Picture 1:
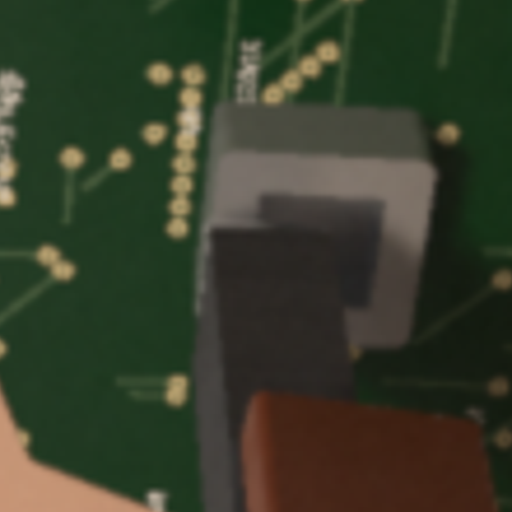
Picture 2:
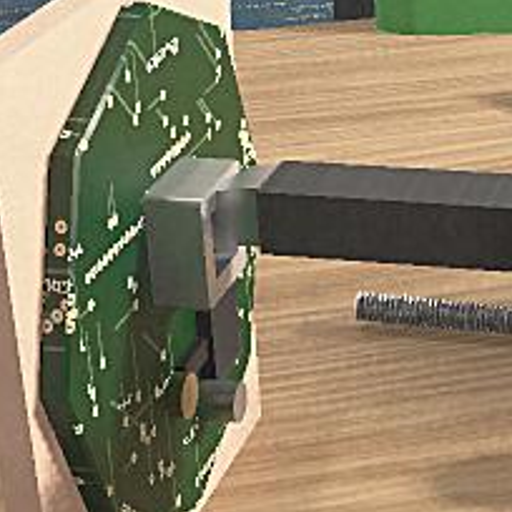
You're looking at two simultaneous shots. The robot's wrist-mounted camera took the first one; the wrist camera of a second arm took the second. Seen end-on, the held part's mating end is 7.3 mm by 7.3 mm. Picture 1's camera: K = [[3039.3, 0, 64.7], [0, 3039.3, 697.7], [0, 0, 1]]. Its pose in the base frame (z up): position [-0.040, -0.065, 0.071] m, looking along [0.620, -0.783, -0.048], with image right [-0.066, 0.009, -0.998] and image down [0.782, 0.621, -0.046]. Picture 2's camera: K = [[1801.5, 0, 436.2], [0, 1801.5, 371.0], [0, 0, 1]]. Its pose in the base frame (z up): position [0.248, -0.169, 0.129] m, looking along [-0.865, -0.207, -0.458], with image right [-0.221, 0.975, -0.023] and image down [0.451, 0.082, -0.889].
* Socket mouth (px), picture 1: (315, 251)
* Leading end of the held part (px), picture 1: (255, 252)
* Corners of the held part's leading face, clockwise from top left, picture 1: (224, 220), (294, 224), (286, 284), (217, 280)
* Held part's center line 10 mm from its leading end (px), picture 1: (264, 332)
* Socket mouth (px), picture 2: (224, 233)
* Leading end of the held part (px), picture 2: (222, 203)
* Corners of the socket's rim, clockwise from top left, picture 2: (233, 188), (238, 251), (216, 279), (210, 214)
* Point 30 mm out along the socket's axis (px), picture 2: (471, 250)
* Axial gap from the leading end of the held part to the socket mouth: 0 mm
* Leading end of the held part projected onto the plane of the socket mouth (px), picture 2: (221, 203)
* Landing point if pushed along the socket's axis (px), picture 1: (255, 251)
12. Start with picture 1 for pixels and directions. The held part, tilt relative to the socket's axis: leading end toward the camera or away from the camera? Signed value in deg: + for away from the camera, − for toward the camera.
0.0
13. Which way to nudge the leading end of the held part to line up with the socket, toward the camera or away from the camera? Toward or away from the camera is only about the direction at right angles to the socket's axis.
Away
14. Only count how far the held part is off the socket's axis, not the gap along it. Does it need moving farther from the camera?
Yes.
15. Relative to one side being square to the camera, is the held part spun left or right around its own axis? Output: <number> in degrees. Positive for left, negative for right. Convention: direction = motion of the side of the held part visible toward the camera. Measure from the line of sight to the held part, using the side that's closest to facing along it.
-12.0
